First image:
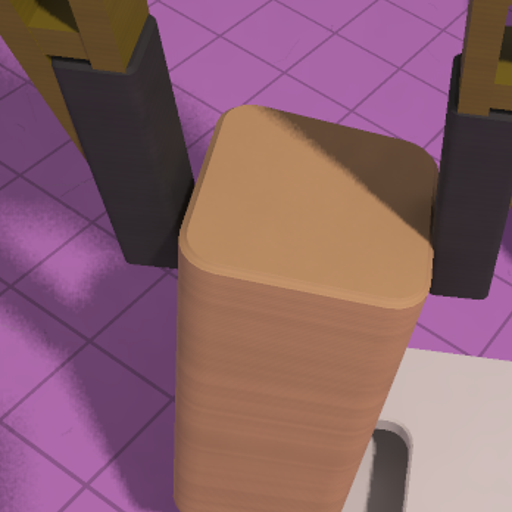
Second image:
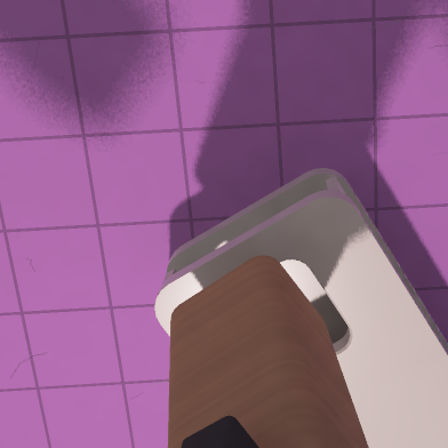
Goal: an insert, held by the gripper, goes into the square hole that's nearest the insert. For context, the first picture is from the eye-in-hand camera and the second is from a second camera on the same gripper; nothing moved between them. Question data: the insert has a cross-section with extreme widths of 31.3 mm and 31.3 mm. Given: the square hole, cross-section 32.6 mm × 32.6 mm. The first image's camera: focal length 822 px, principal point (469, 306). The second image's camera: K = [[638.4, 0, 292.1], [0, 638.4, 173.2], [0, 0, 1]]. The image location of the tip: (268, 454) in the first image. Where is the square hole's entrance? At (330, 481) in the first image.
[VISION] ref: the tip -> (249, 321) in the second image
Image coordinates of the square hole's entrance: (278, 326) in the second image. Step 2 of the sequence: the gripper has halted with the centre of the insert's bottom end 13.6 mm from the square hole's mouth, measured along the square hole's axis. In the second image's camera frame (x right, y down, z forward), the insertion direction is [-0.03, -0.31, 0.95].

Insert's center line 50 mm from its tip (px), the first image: (299, 303)
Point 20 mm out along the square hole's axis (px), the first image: (330, 442)
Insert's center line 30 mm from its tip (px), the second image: (263, 405)
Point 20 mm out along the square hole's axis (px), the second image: (279, 369)
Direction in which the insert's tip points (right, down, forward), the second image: [-0.16, -0.38, 0.91]
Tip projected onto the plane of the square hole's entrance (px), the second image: (251, 295)
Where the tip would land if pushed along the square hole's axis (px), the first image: (271, 480)
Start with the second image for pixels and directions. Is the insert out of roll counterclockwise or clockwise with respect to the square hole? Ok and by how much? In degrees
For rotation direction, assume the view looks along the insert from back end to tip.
Counterclockwise, 1.3 degrees
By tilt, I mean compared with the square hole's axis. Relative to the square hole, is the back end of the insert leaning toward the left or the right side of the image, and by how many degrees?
Toward the right side, 7.9 degrees
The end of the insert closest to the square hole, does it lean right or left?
It leans left.
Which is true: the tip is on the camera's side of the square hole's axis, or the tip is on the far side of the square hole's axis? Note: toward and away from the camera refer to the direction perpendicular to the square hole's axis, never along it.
Camera's side
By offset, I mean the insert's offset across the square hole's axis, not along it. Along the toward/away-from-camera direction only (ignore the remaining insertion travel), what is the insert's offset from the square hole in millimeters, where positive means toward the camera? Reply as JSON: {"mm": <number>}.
{"mm": 9.5}
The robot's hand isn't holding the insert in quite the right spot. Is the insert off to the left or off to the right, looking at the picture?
It's off to the left.
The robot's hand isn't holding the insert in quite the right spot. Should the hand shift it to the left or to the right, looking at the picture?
It should shift it to the right.
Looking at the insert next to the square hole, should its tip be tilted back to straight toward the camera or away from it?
Its tip should be tilted back away from the camera.
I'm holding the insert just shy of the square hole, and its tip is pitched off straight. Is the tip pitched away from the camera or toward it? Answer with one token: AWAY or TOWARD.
TOWARD
